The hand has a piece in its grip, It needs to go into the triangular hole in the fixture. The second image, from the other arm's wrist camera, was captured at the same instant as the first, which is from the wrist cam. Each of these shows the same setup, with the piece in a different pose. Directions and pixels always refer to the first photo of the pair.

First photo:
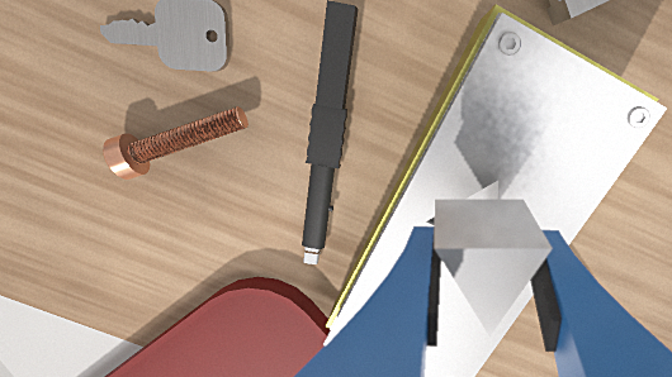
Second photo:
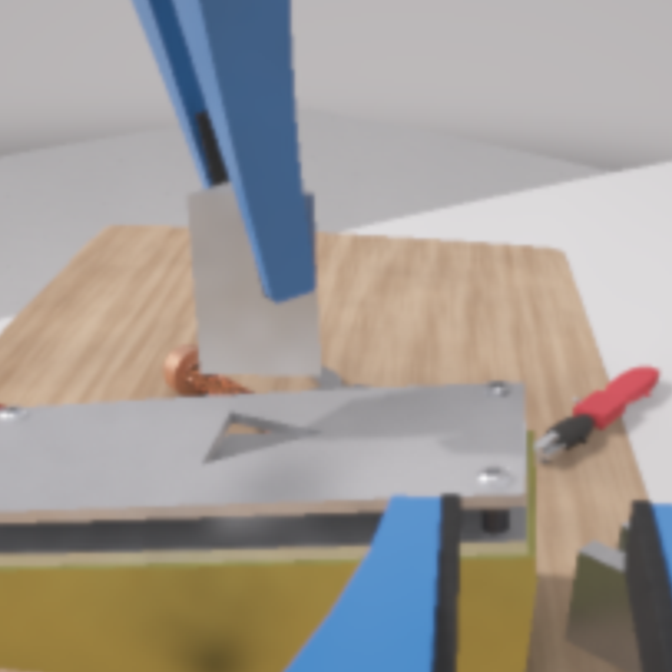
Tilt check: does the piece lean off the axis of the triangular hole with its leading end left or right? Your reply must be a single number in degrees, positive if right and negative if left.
-2.2

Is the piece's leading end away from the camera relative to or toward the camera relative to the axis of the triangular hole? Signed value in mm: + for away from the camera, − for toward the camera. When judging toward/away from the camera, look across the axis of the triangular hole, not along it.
-5

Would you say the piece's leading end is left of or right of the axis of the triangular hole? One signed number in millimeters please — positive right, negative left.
1

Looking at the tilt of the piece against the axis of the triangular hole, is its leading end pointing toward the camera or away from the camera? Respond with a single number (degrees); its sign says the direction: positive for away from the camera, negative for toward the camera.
3.3

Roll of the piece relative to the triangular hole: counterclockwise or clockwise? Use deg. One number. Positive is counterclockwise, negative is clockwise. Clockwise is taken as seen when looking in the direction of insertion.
-31.9

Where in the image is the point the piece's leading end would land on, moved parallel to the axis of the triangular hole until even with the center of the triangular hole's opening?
(475, 204)

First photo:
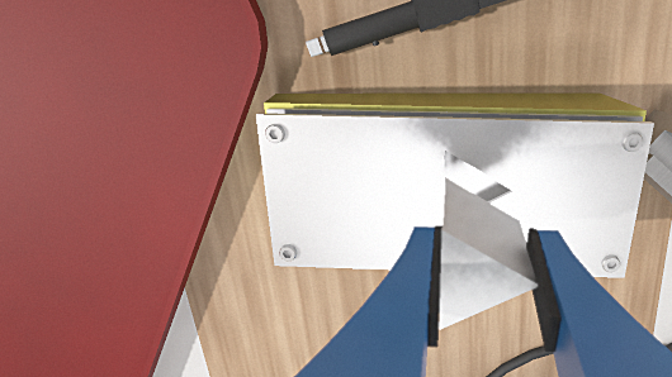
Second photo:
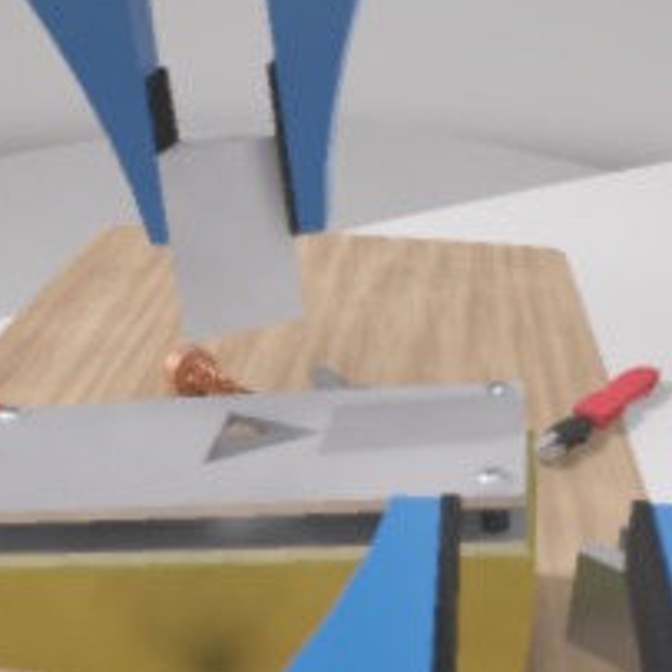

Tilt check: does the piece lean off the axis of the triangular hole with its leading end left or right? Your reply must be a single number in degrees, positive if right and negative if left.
0.0

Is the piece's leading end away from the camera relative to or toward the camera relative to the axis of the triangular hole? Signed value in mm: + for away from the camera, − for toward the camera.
0

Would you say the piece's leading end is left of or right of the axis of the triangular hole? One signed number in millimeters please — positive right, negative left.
0

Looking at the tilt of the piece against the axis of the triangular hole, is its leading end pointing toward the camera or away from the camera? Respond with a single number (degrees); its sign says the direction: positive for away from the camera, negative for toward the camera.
0.0

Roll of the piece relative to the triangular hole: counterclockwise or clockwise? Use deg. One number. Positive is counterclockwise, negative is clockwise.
0.0

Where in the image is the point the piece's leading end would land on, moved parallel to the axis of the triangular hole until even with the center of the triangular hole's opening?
(467, 190)

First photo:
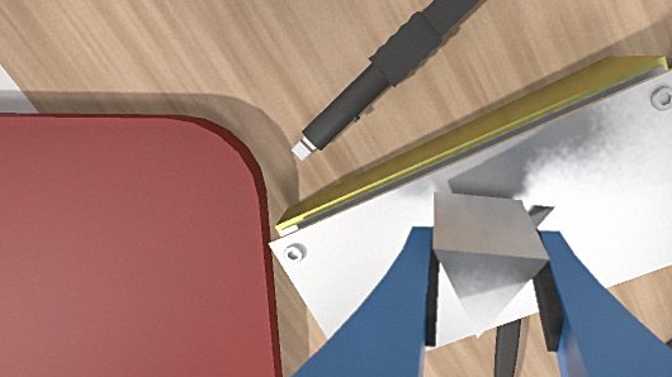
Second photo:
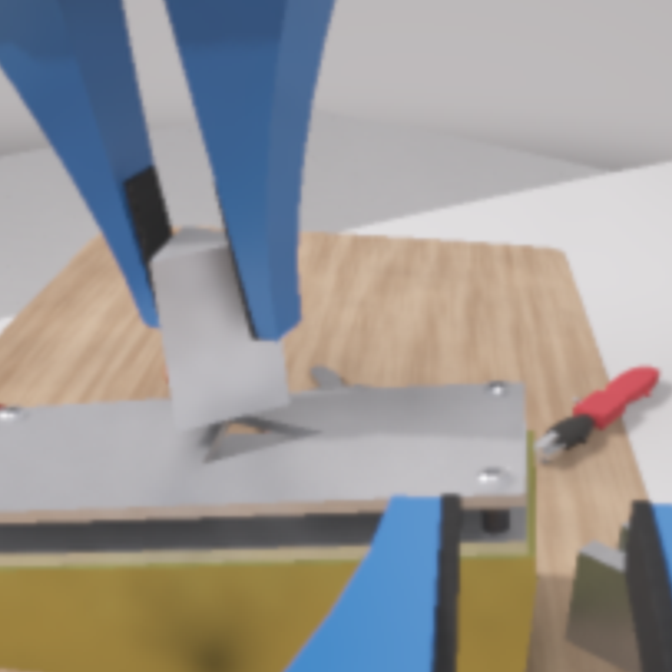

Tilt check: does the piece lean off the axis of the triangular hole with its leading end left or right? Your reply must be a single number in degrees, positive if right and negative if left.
-1.5

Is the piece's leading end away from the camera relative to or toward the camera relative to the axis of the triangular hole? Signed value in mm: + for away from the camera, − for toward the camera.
-5

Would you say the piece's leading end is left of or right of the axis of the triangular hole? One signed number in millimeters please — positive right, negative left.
-8

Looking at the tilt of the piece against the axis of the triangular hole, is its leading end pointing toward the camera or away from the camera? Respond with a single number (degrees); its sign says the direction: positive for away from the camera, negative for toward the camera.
-1.6

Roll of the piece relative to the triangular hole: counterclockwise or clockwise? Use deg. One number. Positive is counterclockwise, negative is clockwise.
-0.2

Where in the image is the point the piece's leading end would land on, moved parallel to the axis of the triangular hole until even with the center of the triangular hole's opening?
(474, 214)

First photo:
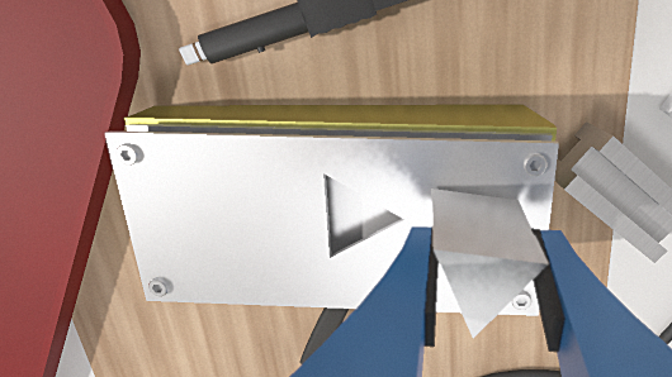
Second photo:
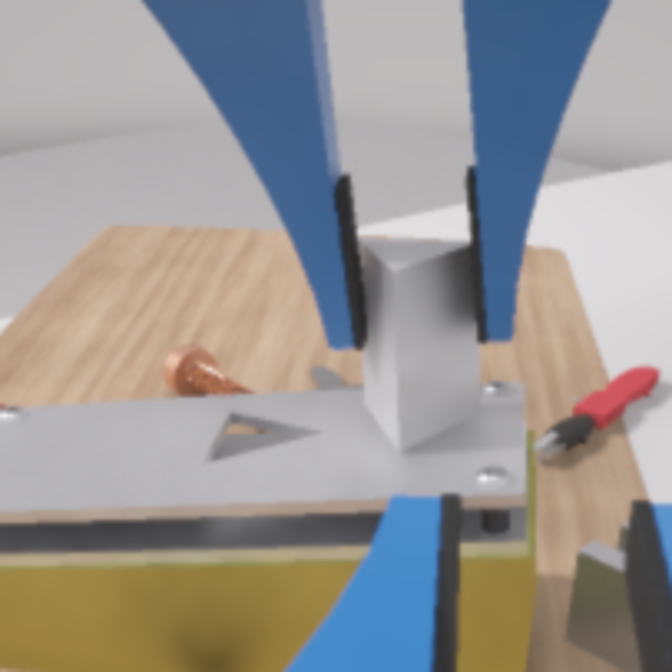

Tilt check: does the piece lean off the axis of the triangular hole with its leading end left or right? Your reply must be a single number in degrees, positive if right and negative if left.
-3.5

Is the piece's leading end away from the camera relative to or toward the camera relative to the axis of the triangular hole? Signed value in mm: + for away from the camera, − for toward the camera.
-8

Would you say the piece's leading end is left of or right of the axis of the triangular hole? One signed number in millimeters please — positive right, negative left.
31

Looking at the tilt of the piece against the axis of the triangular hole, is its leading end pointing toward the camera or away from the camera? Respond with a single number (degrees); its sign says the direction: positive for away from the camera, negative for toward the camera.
-0.8

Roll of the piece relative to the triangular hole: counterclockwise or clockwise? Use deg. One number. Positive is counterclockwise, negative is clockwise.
22.4

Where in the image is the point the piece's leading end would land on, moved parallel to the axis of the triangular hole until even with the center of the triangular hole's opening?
(470, 216)

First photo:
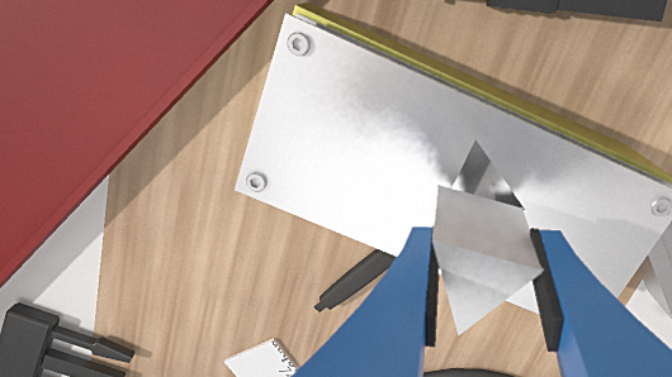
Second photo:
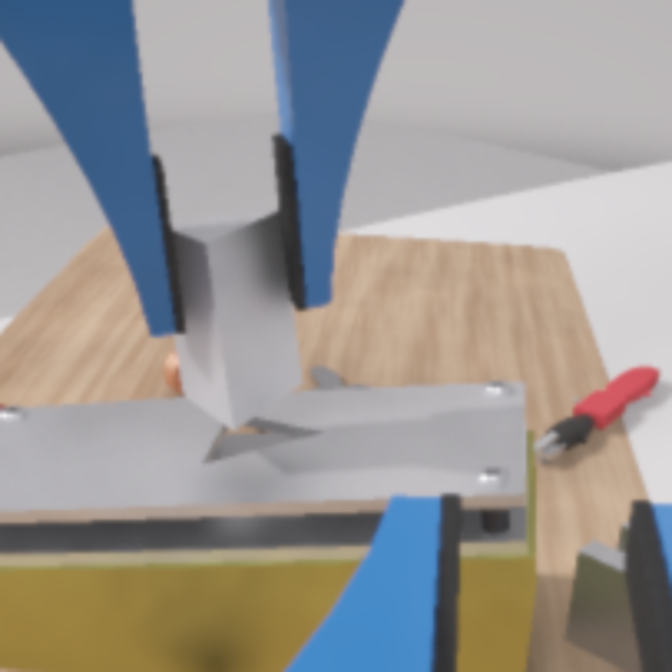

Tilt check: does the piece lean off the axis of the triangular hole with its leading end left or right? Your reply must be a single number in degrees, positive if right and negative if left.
0.0

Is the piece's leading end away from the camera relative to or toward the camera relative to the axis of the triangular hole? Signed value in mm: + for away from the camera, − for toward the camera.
5

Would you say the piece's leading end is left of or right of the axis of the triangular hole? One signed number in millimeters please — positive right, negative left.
-3

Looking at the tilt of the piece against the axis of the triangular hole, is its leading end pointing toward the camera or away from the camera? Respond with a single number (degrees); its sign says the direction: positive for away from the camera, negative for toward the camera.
0.0

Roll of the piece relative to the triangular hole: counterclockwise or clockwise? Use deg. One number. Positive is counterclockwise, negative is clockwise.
37.7

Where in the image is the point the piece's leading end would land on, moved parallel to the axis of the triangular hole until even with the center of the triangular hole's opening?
(471, 206)
